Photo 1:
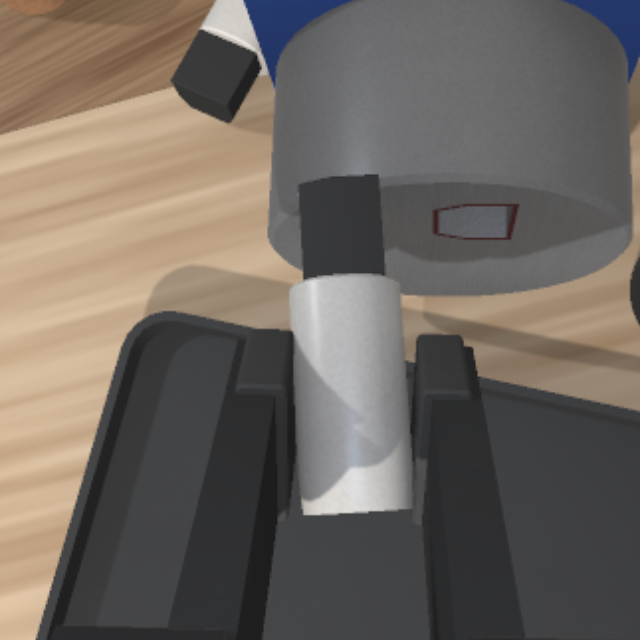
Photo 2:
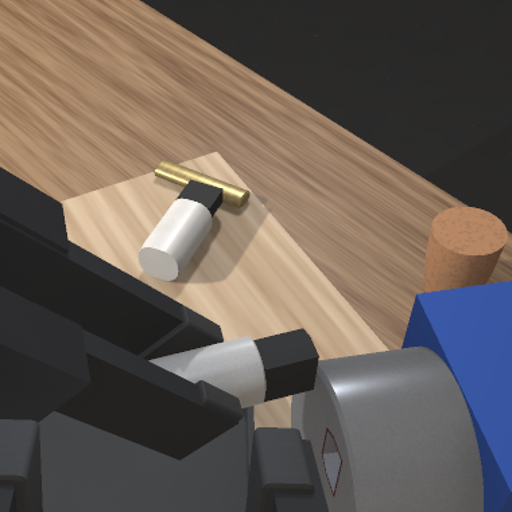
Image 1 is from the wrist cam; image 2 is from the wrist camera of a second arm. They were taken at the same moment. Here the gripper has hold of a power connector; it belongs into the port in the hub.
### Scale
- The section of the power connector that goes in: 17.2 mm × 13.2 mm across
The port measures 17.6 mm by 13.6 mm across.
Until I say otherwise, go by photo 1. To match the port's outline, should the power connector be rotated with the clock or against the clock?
against
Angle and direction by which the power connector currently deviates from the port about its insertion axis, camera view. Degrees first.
5° clockwise
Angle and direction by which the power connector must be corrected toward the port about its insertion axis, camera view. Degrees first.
5° counterclockwise
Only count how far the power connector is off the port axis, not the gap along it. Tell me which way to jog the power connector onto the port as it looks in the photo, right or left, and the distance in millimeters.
Right, 24.6 millimeters
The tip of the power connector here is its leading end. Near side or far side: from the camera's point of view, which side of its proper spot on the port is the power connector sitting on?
Near side
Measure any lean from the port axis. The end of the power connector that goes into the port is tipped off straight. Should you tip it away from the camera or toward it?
away
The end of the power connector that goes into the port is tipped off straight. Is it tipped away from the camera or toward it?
toward
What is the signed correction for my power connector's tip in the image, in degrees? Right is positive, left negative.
5°
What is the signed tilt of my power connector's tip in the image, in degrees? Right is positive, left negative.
-5°
